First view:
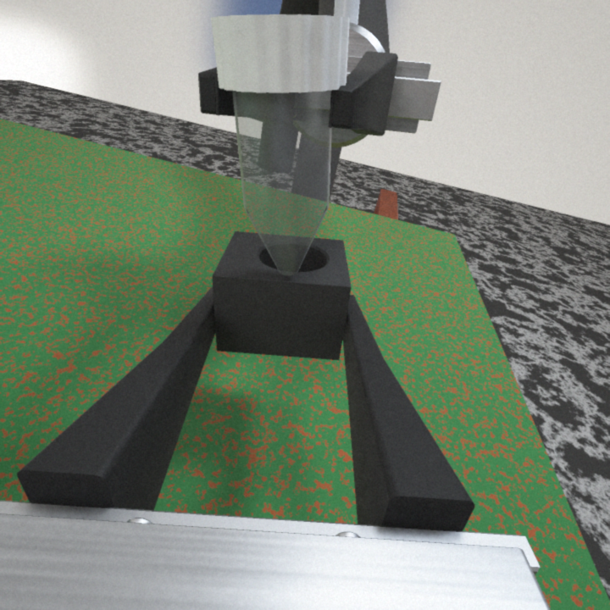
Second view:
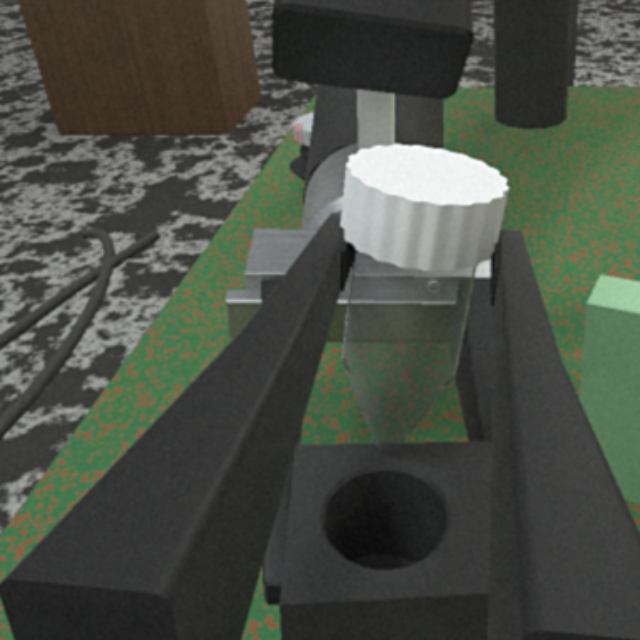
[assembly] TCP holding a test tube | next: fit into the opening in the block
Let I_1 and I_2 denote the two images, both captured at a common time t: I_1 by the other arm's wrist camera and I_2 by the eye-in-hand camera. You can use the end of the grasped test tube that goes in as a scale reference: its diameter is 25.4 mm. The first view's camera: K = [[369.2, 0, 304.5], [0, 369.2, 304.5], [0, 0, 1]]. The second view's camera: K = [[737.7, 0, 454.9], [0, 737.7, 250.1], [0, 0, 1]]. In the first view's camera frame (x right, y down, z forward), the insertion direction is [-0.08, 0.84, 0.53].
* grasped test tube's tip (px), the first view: (288, 270)
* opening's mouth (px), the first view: (293, 255)
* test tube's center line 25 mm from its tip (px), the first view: (286, 197)
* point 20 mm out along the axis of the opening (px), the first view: (297, 203)
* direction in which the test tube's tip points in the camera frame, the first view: [0.00, 0.81, 0.58]
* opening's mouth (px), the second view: (386, 514)
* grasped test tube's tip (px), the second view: (387, 440)
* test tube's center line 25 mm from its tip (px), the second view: (401, 351)
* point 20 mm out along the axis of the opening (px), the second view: (390, 444)
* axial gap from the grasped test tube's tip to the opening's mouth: 3 mm
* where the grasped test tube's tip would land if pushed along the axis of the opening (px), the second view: (387, 449)
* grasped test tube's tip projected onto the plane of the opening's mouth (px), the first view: (288, 278)
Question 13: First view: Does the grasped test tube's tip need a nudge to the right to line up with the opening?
yes
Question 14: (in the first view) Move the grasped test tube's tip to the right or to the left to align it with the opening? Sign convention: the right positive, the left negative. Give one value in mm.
+1
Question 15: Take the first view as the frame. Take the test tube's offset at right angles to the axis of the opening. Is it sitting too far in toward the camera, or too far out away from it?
Too far in toward the camera
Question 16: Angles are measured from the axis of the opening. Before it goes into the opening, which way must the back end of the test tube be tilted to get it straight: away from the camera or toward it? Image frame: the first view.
The back end must be tilted 3° away from the camera.
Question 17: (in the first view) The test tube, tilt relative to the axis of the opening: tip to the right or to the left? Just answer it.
right
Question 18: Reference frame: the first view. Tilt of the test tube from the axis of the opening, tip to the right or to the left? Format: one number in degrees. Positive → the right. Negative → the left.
+5
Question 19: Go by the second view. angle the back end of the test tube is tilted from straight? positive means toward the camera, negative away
-4°
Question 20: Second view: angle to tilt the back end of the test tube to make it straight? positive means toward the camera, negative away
+4°
